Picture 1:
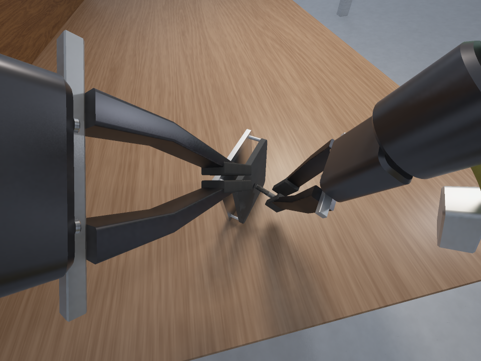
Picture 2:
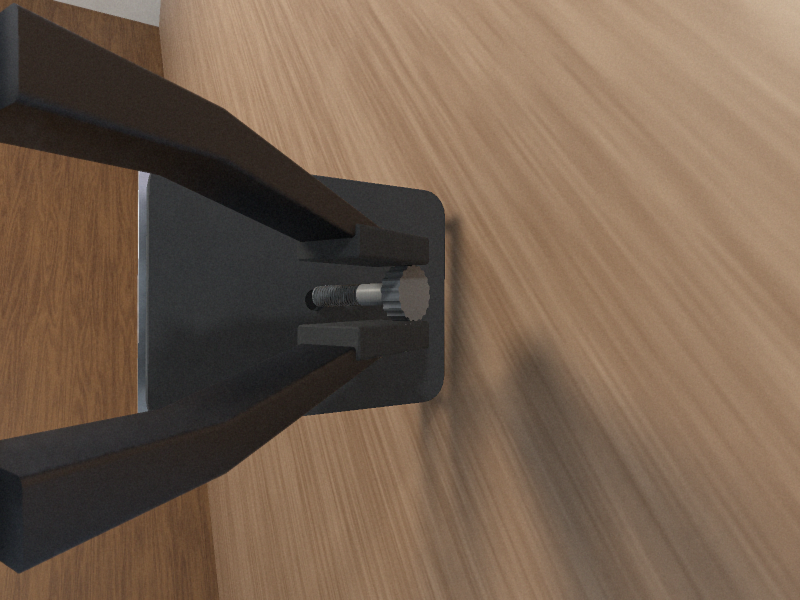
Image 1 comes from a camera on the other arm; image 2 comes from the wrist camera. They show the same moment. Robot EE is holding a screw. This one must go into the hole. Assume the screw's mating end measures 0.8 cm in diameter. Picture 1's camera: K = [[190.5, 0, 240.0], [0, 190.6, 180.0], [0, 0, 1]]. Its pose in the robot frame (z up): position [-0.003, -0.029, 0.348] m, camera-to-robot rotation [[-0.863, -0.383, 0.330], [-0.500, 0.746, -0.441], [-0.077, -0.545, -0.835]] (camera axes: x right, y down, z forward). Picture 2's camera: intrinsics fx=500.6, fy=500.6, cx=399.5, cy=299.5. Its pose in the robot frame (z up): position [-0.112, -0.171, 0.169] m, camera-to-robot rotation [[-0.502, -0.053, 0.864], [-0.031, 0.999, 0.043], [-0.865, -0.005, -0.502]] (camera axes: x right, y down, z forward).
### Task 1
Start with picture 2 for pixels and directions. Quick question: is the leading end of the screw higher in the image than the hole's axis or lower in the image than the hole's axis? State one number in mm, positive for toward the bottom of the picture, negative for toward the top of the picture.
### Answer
-1
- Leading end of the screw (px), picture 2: (318, 296)

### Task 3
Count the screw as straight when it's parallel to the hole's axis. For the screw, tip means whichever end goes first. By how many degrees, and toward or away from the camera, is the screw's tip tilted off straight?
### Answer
25.0 degrees, toward the camera.

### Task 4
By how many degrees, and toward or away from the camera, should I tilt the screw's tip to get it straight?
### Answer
25.0 degrees, away from the camera.
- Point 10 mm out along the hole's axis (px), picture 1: (259, 188)
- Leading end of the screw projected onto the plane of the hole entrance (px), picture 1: (254, 185)
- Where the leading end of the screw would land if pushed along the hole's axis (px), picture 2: (315, 296)
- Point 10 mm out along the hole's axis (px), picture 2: (325, 300)
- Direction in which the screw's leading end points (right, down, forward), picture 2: [-0.82, 0.02, 0.57]
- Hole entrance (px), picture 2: (315, 299)
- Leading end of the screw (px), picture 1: (255, 186)

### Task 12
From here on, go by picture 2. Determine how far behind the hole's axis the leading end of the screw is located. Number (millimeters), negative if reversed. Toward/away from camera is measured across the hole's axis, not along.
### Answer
0

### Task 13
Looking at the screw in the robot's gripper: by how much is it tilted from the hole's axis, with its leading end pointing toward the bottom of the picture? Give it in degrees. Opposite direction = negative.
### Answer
1.0
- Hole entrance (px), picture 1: (253, 186)
